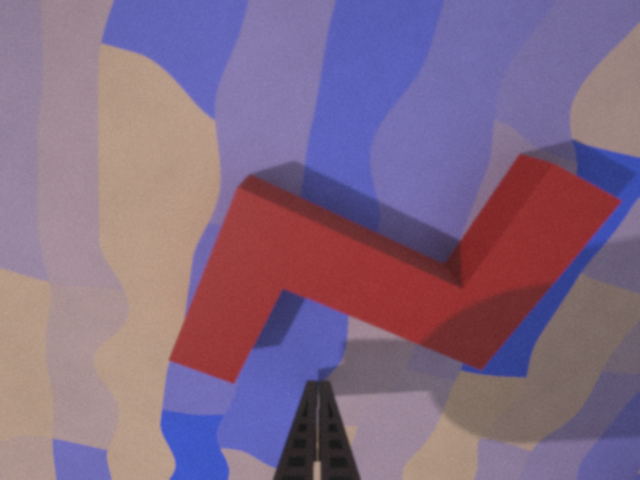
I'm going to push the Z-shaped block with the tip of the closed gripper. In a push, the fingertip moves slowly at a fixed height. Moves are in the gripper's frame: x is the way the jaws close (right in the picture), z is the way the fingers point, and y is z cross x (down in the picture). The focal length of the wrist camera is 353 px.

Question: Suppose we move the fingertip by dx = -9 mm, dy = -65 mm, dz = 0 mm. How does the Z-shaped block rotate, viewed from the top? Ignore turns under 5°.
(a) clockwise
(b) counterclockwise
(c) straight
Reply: a
